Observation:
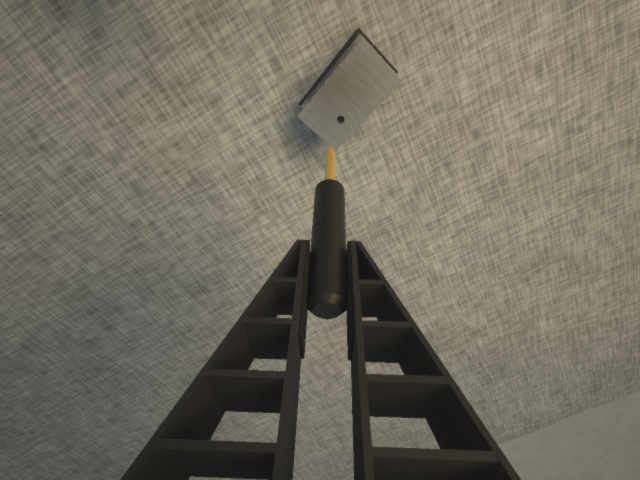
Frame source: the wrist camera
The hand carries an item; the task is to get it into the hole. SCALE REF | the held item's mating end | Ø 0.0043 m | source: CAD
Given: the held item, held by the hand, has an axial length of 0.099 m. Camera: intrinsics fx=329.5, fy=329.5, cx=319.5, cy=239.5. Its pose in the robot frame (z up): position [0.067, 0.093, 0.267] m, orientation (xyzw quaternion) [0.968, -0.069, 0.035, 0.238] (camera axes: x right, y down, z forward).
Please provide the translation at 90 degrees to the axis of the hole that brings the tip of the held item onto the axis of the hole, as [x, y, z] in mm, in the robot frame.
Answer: [5.2, -4.8, 0.1]
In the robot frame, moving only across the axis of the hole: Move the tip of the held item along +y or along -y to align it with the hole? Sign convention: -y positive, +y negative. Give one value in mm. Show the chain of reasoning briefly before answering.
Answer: Move right ≈ 5.6 mm, along [0.98, -0.10, 0.14]
Move to the far side ≈ 4.3 mm, along [-0.08, -0.98, -0.16]
y: 5.6 × -0.1 + 4.3 × -0.98 = -4.8 mm
Answer: 4.8
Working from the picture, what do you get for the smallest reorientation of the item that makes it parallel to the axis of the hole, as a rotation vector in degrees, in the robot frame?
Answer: [-8, 1, -1]
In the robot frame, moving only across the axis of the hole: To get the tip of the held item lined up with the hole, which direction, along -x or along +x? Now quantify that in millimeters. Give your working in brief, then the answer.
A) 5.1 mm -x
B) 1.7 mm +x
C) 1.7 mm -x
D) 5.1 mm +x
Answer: Move right ≈ 5.6 mm, along [0.98, -0.10, 0.14]
Move to the far side ≈ 4.3 mm, along [-0.08, -0.98, -0.16]
x: 5.6 × 0.98 + 4.3 × -0.08 = 5.1 mm
Answer: D
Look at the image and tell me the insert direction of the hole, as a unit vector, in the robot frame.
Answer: [0.16, 0.14, -0.98]
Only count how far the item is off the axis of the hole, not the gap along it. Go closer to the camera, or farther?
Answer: Farther.
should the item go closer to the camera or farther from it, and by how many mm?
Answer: farther from the camera, 4.3 mm
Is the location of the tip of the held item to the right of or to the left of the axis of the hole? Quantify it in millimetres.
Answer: Left, 5.6 mm
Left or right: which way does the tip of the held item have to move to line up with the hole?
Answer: Right
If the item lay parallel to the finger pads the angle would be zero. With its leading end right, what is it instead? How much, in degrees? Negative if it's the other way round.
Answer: 0
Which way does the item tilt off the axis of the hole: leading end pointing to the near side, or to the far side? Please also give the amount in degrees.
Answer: Near side, 8°
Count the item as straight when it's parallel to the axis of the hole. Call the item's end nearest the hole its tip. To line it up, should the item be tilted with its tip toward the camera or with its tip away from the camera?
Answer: Tilt it 8° with its tip away from the camera.
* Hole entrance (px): (340, 119)
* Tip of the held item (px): (330, 146)
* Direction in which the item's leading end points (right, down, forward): [0.03, -0.70, 0.71]
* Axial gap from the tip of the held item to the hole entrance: 59.4 mm
